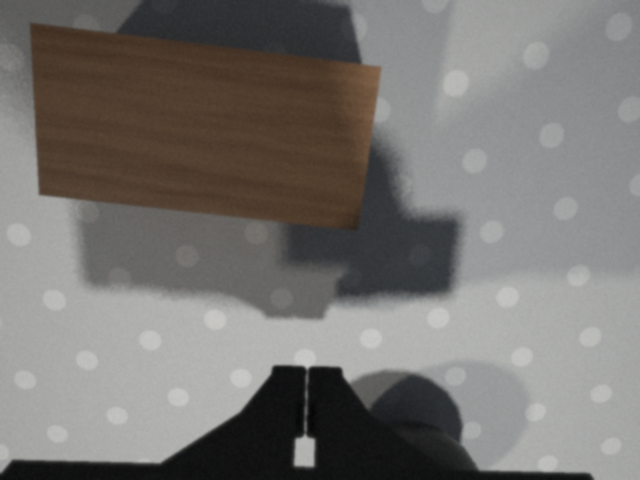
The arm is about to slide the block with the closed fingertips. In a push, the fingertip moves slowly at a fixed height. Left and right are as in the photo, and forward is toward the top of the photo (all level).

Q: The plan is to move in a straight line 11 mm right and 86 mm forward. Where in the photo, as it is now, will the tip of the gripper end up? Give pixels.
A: [355, 42]

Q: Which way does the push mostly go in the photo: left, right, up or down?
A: up

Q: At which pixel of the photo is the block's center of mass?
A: [220, 127]

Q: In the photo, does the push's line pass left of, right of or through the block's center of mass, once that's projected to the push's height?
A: Right of it

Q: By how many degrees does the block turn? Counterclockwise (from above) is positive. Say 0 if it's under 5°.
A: 52

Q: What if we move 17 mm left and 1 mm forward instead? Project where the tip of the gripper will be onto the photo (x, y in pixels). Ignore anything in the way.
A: [243, 380]

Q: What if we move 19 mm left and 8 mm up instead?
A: [232, 401]

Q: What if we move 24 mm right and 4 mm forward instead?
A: [393, 370]
